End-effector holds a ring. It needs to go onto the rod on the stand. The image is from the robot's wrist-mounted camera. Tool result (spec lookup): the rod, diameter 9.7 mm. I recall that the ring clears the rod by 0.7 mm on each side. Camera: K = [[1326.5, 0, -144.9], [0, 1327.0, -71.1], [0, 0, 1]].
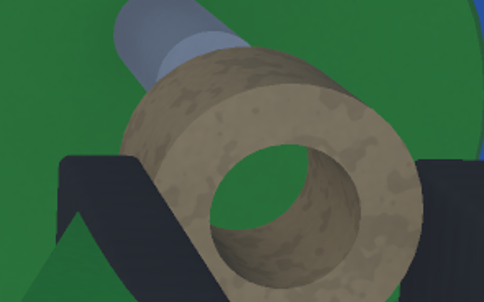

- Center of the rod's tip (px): (211, 84)
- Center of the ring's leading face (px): (240, 165)
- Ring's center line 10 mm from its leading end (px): (278, 209)
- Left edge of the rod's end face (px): (156, 84)
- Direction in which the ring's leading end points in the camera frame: [0.00, -0.15, 0.99]
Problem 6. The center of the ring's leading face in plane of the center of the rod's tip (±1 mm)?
No
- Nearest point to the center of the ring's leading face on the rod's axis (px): (241, 115)
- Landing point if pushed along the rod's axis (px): (210, 131)
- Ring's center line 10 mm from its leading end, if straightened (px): (278, 209)
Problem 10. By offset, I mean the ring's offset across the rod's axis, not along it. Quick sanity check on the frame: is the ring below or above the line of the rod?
Below
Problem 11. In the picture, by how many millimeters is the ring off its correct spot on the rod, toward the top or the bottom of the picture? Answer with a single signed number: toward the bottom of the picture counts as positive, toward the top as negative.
+4.3 mm
